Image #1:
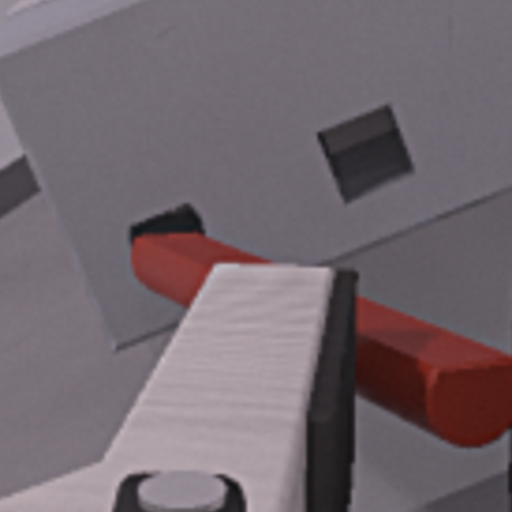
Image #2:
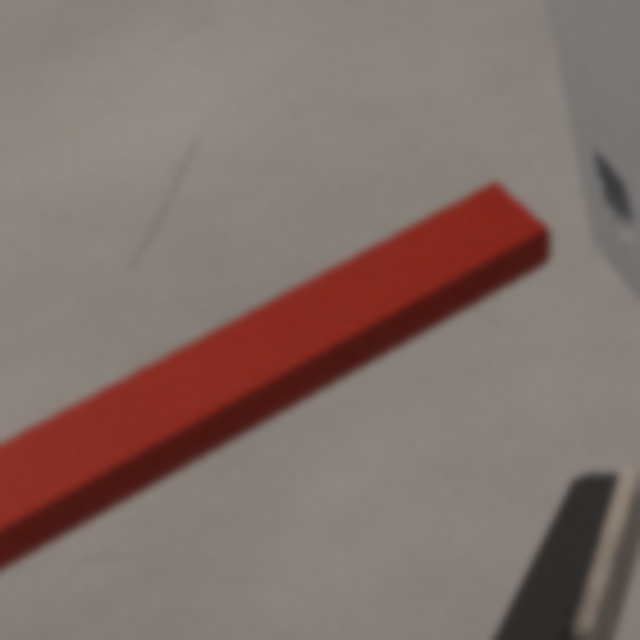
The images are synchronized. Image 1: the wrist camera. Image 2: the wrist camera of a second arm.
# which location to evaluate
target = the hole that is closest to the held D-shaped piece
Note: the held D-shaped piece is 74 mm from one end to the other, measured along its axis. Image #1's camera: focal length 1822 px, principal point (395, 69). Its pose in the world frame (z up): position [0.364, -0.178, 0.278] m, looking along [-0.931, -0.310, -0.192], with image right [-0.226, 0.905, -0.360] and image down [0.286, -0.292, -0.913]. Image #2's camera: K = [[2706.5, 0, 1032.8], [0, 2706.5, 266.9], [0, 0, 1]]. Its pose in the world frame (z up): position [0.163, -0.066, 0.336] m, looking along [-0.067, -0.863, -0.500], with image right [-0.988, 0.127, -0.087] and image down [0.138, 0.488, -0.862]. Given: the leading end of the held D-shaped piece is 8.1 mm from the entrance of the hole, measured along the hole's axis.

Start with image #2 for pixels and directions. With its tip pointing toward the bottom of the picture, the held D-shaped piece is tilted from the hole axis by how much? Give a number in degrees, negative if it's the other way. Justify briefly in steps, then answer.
Tip at (522, 221)
30 mm back along its center line: (215, 389)
If it were straight, that would be at (161, 332)
The difference has a component of 69.1 px toward the bottom of the picture
At about 12.88 px/mm, that's 69.1 / 12.88 = 5.4 mm
Its rear end leans asin(5.4 / 30) = 10° that way, so its tip points toward the top of the picture
Final answer: -10

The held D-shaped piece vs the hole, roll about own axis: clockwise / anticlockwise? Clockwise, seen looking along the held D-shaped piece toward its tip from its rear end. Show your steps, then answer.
Across its tip, its midline runs from (491, 193) to (554, 250)
Matched to the hole, that would run from (492, 208) to (553, 235)
So it's rolled about 23° clockwise
Final answer: clockwise

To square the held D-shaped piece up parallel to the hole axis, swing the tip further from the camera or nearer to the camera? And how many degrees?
nearer, 18 degrees

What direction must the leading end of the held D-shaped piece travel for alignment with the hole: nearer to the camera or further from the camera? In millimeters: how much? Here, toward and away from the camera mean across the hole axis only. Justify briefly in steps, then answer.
Image #2: tip at (522, 221), hole at (614, 192)
Image #1: tip at (165, 255), hole at (167, 235)
Let g be the gap along the axis, d the offset away from image #2's camera, and s the offset downward in image #2
s ≈ 0.1 mm
In image #2 it looks 7.9 mm out along the axis: 0.97 g + 0.23 d = 7.9
In image #1 it looks 2.2 mm out along the axis: 0.26 g + 0.8 d + 0.54 s = 2.2
Solving: g = 8.1 mm, d = 0.0 mm
Final answer: 0.0 mm
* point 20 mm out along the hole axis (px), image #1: (162, 285)
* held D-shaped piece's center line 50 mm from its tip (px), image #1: (347, 335)
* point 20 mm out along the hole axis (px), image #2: (383, 263)
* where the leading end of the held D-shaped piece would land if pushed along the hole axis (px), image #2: (614, 193)
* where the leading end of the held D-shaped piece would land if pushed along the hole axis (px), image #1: (167, 236)
